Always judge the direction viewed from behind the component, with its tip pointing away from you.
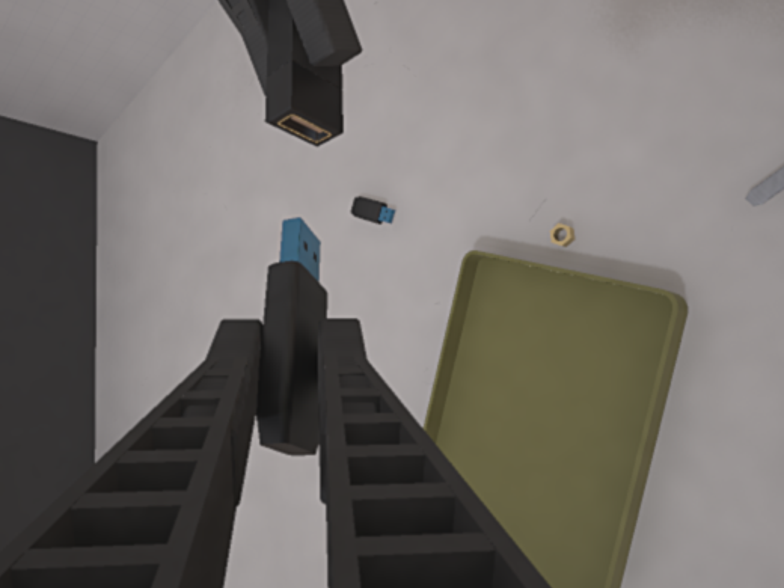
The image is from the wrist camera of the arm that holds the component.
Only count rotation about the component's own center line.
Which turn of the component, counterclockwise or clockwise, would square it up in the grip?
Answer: clockwise
